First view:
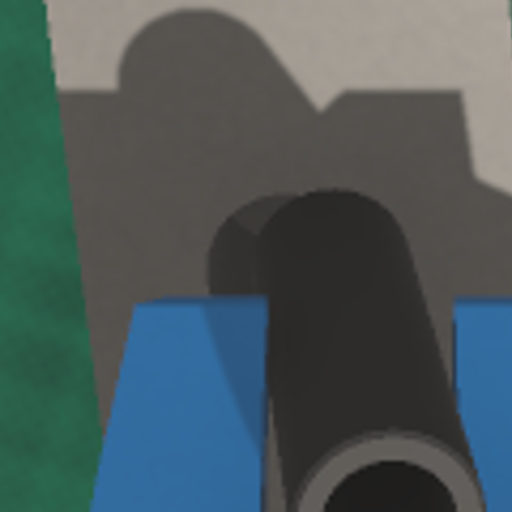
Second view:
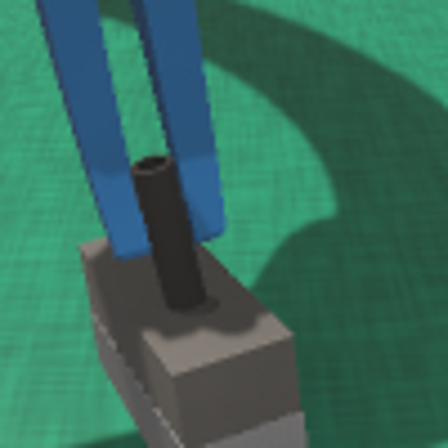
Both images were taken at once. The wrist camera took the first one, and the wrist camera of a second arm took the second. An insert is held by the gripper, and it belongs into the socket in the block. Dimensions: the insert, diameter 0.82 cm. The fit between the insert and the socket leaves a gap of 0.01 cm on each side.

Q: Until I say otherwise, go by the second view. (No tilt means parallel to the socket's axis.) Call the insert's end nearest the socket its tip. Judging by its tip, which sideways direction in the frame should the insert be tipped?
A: Left
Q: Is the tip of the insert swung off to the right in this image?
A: Yes.
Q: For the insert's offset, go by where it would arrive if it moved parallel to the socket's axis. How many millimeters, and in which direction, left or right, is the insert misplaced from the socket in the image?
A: 2 mm, left
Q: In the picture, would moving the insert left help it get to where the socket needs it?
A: No
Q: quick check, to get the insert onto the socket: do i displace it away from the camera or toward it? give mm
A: away from the camera, 2 mm
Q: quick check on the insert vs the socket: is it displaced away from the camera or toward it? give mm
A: toward the camera, 2 mm
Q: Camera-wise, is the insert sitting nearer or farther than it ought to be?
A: nearer
